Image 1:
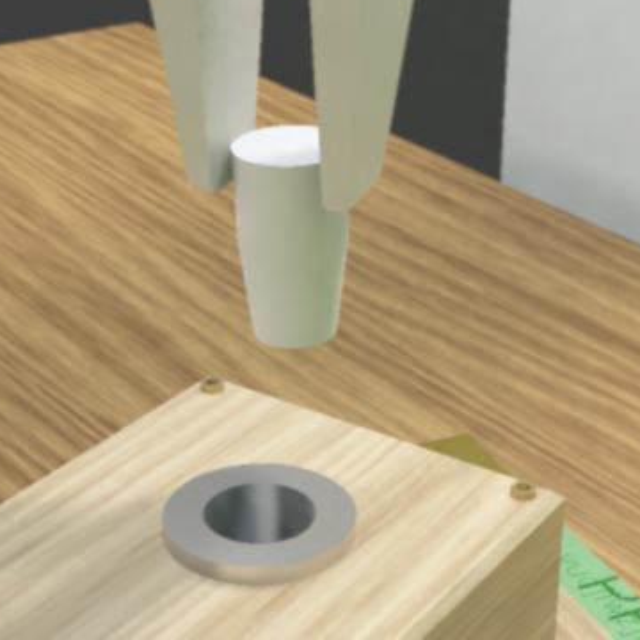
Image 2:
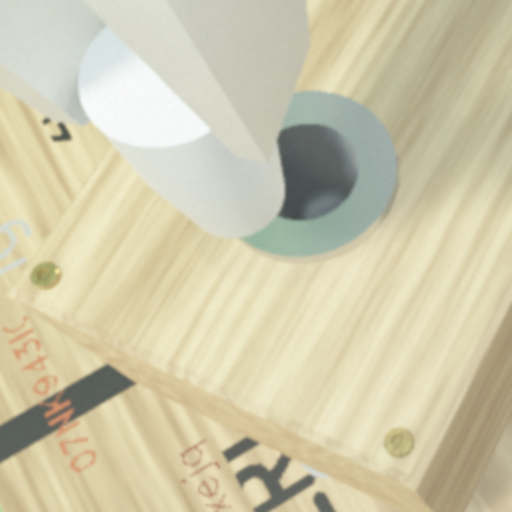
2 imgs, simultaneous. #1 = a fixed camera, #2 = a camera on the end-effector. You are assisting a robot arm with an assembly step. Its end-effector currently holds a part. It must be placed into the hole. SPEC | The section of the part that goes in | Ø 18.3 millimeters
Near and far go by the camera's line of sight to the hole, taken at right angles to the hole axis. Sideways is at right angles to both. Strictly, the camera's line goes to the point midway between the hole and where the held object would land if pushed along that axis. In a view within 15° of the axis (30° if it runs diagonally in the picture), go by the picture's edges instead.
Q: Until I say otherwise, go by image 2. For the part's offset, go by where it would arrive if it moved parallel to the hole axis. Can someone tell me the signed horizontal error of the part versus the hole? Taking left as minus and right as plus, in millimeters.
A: -11 mm
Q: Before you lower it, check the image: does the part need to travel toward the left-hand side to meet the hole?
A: No
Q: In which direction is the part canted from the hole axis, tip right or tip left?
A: left
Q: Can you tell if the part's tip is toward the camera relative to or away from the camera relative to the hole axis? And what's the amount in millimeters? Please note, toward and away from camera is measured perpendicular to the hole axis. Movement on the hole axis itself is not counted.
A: 12 mm toward
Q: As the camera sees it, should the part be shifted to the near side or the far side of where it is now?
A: the far side
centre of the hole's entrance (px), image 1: (259,512)
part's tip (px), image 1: (295,330)
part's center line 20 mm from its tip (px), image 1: (292,220)
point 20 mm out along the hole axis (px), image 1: (260,404)
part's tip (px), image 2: (236,194)
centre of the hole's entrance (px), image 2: (304,171)
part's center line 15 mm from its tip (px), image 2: (207,145)
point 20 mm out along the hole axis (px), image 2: (275,114)
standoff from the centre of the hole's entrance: 26 mm
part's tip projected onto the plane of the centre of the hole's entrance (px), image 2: (280,258)
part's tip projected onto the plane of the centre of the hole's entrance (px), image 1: (293,464)
